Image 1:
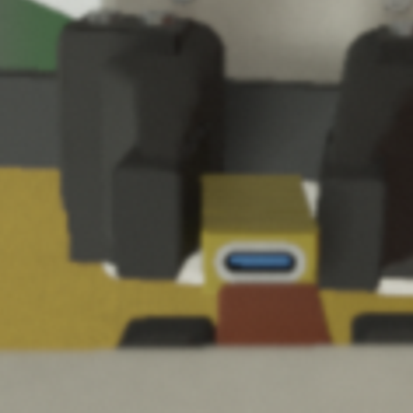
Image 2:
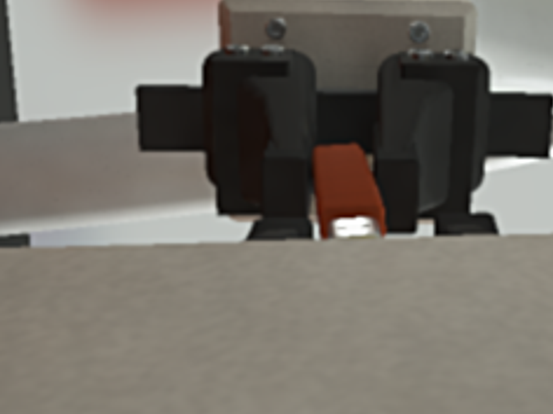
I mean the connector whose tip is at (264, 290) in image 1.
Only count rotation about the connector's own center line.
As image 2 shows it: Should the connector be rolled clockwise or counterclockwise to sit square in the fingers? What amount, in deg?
Clockwise, 4°
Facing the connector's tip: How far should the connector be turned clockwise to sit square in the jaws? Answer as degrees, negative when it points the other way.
4
